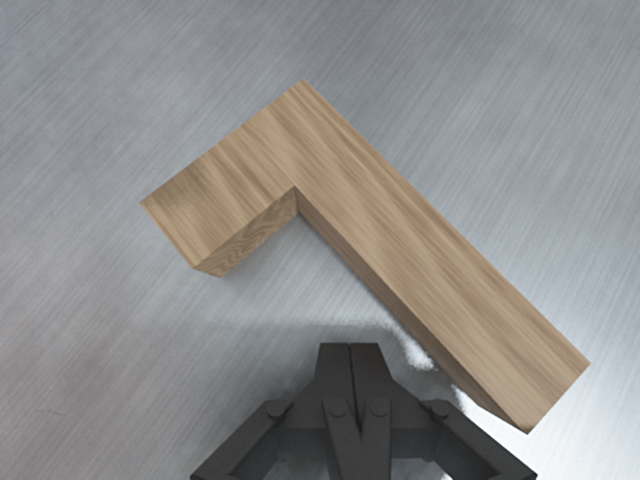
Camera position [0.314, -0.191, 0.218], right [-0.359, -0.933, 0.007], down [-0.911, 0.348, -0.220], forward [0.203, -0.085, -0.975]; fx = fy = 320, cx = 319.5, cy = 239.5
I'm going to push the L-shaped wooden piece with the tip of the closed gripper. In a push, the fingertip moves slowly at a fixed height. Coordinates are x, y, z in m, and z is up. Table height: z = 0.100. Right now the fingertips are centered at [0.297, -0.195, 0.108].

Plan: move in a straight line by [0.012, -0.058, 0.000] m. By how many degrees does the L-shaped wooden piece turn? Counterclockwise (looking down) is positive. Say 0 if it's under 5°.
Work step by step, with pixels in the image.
The push goes from [348, 357] to [489, 261].
In the image, it goes mostly right.
The center of mass is at [351, 235]. Projected to the push's height, it's at [349, 239].
The push's line passes below the center of mass.
Pushing right, below the center of mass, turns it counterclockwise.
Answer: 34
